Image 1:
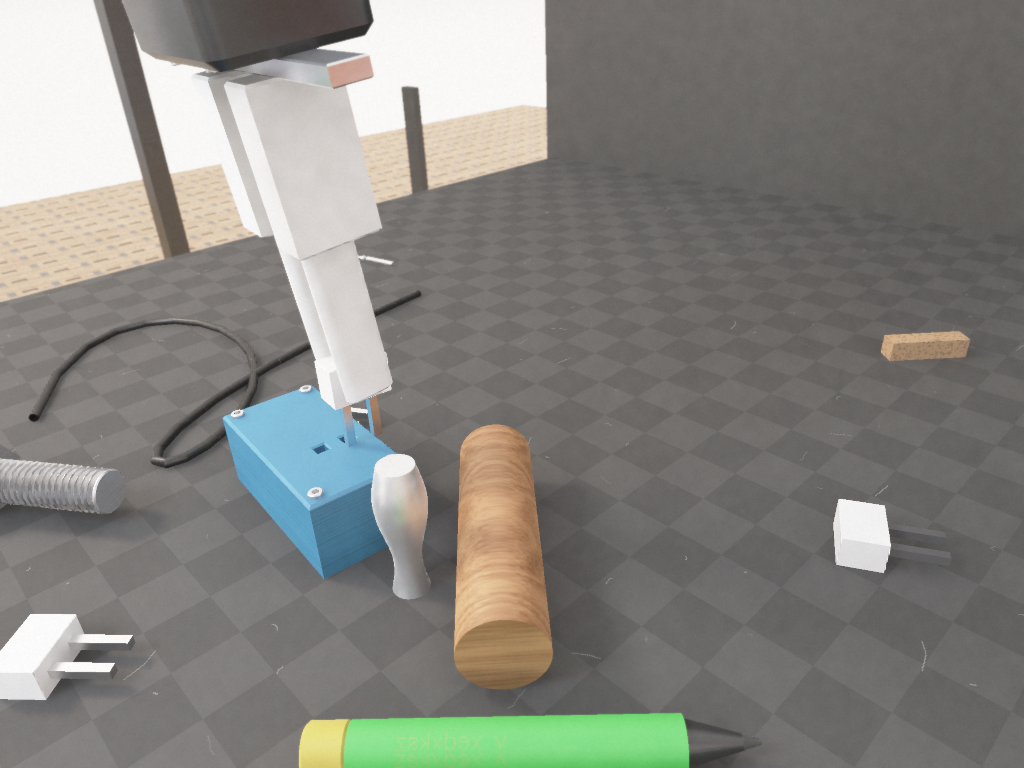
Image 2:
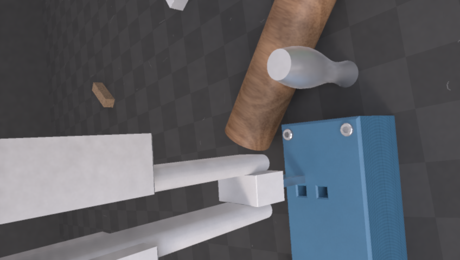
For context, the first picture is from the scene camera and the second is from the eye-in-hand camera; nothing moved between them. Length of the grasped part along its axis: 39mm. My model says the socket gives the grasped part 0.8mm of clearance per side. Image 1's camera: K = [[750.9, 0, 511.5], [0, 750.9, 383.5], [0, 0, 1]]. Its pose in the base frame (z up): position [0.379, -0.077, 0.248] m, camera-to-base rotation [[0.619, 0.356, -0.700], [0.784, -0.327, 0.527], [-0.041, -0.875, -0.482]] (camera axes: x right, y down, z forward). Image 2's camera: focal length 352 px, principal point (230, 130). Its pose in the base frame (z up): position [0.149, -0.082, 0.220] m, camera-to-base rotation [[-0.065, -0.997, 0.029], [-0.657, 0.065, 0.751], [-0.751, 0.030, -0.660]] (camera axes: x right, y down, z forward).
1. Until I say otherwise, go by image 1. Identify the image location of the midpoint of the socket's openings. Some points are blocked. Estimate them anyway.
(334, 442)
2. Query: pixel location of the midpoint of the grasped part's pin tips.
(364, 438)
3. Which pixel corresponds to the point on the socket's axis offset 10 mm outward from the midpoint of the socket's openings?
(330, 422)
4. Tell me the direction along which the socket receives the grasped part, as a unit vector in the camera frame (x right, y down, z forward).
[0.04, 0.88, 0.48]
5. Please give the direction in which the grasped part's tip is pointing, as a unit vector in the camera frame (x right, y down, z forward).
[0.04, 0.88, 0.48]
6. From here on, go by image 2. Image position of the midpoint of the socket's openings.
(311, 191)
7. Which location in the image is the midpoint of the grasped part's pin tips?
(292, 178)
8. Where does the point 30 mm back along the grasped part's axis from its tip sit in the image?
(250, 186)
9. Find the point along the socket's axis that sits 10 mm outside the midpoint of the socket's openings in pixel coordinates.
(298, 194)
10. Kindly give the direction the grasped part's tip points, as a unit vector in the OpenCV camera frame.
[0.75, -0.03, 0.66]
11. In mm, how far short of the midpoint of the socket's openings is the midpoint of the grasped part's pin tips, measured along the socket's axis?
0 mm
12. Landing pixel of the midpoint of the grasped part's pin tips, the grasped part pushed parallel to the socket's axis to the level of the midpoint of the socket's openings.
(292, 178)
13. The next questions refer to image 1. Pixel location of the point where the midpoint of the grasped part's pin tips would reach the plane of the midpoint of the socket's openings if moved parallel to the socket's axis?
(364, 439)
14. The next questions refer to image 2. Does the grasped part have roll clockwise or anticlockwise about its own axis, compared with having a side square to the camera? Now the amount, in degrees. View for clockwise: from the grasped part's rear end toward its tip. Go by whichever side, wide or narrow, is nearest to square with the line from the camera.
Clockwise, 11°
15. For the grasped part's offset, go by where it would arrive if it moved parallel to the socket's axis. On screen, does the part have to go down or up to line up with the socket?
Down
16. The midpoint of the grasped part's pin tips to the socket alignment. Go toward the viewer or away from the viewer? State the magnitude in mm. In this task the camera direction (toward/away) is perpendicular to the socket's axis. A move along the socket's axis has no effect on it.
Toward, 9 mm
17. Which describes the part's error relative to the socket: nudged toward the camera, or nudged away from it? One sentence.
It's nudged away from the camera.
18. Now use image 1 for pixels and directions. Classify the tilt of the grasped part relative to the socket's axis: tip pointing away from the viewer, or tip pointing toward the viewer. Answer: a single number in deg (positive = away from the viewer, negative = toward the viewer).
0
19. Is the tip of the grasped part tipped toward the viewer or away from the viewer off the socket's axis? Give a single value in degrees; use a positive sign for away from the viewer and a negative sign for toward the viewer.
0
